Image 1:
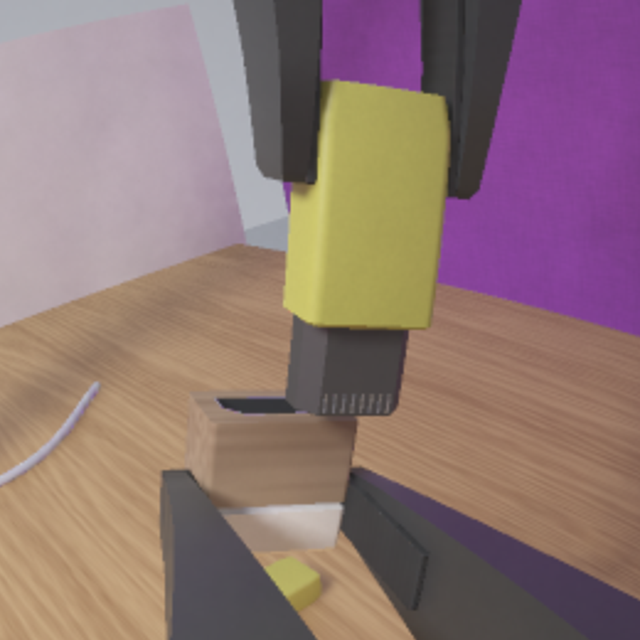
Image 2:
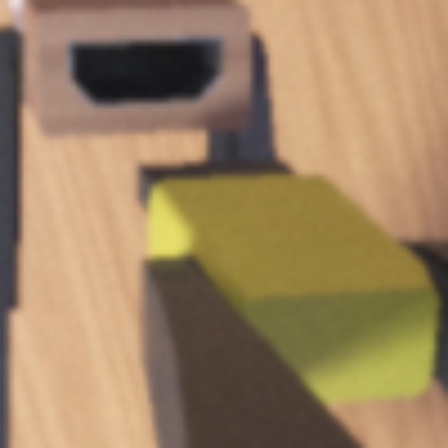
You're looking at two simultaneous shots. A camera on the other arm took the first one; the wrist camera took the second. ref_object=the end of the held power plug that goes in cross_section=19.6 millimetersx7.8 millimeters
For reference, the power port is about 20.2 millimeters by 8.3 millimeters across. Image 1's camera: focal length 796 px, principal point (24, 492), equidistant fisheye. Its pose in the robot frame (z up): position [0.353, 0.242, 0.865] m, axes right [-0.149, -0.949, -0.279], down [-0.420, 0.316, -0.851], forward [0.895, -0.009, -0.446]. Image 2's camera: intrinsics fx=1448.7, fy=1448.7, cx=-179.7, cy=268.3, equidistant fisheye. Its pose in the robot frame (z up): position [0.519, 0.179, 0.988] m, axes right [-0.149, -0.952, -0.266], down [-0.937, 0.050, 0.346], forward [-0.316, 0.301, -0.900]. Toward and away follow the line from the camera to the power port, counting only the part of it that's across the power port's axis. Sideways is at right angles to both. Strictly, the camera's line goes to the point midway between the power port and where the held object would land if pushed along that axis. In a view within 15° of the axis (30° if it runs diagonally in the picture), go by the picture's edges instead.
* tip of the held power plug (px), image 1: (345, 407)
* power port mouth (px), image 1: (273, 405)
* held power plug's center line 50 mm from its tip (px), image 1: (373, 104)
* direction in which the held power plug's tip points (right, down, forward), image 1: [0.02, 0.89, 0.45]
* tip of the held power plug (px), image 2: (208, 189)
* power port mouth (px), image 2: (146, 71)
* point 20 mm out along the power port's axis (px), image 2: (182, 108)
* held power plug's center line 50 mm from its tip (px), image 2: (331, 337)
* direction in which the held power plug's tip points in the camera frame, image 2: [0.00, -0.34, 0.94]
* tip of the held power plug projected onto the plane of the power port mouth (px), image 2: (199, 178)
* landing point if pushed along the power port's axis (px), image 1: (341, 435)
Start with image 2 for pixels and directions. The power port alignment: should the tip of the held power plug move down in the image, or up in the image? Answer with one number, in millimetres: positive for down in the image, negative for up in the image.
-14.4
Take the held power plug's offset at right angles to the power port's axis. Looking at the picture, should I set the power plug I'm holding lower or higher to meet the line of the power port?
higher
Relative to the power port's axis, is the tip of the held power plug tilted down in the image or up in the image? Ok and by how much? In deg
0.0 degrees
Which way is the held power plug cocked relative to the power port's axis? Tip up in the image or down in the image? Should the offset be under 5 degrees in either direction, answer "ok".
ok
